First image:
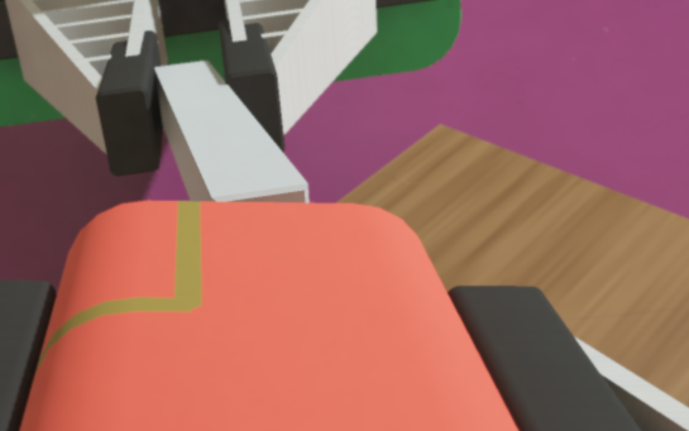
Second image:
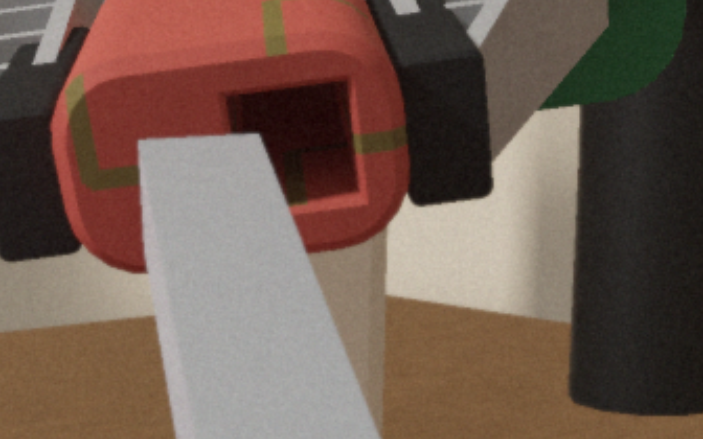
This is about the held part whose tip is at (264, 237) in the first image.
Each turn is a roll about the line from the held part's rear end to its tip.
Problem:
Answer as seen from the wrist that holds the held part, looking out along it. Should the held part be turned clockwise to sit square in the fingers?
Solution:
Yes

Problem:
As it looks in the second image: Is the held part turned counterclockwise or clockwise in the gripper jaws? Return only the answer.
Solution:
Counterclockwise
